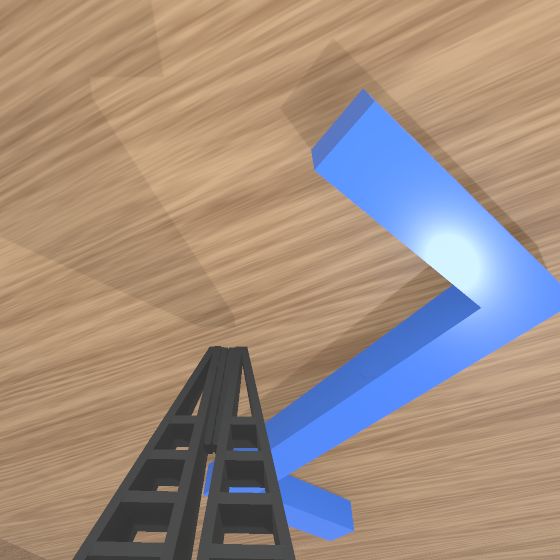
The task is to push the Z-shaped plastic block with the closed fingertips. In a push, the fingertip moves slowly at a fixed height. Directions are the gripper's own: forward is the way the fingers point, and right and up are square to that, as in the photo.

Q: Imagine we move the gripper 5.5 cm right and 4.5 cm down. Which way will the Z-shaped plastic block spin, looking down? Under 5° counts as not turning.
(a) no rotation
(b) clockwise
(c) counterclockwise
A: a

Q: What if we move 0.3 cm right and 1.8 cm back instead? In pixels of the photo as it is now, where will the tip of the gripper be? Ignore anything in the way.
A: [231, 396]

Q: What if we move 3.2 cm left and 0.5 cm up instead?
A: [130, 339]

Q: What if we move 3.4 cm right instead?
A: [330, 353]
